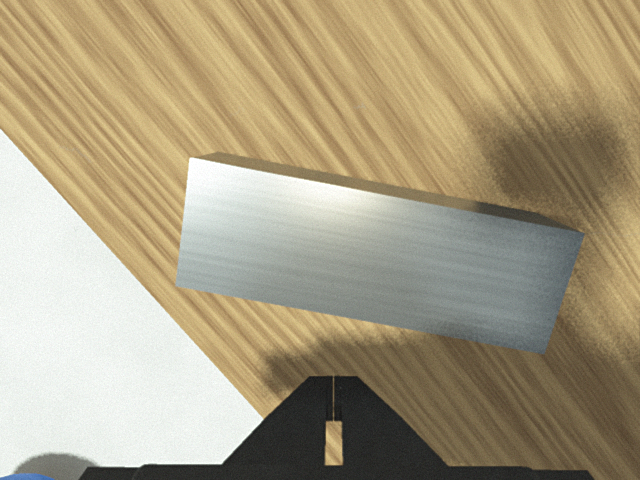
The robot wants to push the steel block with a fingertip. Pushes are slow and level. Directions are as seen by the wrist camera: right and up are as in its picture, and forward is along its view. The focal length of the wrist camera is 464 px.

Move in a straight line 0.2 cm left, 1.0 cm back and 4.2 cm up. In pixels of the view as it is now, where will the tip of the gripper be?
[325, 244]

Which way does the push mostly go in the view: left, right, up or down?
up

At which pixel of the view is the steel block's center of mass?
[370, 246]

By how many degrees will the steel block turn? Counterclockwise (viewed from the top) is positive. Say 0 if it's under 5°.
-15

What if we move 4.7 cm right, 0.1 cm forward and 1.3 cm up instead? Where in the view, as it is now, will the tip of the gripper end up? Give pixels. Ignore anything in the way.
[486, 338]

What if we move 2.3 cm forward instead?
[331, 363]
